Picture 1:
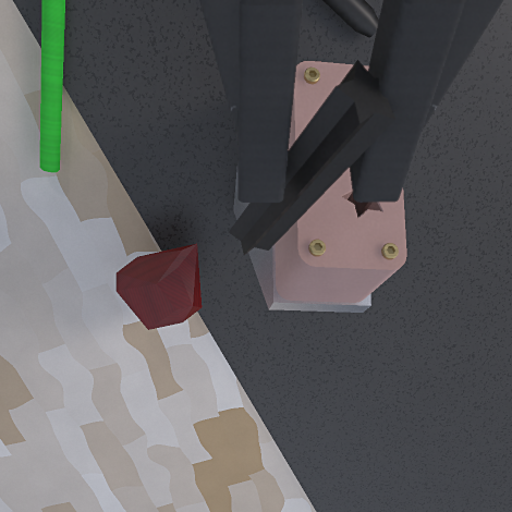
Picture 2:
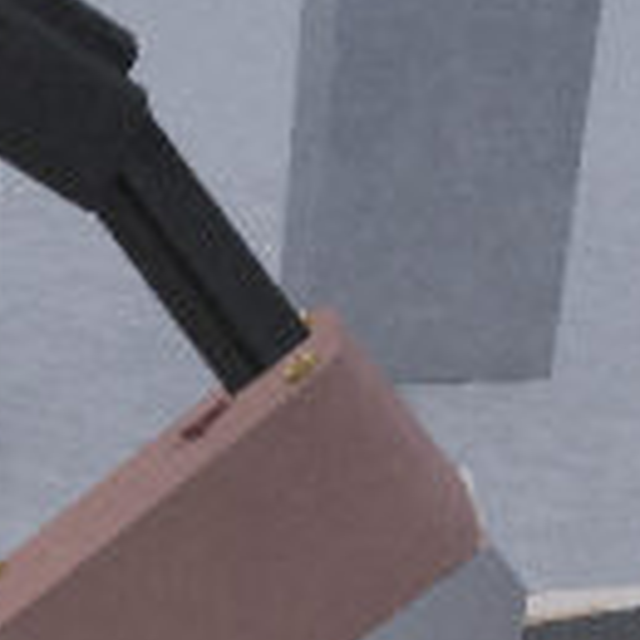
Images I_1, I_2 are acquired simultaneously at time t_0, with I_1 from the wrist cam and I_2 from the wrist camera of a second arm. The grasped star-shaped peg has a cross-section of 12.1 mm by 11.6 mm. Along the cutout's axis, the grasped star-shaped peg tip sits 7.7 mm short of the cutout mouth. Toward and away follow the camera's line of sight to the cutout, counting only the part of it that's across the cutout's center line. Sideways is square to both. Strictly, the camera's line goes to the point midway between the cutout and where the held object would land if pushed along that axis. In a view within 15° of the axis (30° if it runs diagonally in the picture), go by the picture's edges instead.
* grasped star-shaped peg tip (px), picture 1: (250, 235)
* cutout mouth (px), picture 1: (363, 197)
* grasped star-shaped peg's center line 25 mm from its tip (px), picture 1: (287, 191)
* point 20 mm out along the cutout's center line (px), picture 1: (391, 160)
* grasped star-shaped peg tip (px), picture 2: (273, 365)
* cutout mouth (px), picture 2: (202, 423)
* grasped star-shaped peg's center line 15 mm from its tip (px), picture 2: (197, 261)
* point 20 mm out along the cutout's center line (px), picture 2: (108, 307)
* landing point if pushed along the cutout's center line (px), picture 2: (312, 414)
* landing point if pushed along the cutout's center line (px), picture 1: (246, 246)
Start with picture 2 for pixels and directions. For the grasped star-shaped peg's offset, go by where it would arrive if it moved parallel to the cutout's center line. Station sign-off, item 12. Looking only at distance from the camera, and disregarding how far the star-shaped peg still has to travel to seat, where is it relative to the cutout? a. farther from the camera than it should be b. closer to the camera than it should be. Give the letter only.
b
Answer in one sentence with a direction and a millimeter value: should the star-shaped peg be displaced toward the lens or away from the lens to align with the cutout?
It should be displaced 37.9 mm away from the lens.
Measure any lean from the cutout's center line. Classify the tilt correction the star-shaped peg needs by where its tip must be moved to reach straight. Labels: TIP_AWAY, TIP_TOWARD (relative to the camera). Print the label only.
TIP_AWAY
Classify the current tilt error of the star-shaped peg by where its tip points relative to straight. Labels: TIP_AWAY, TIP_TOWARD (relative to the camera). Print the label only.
TIP_TOWARD
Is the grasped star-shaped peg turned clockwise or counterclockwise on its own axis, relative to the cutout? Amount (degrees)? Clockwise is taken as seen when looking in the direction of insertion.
0.5 degrees clockwise
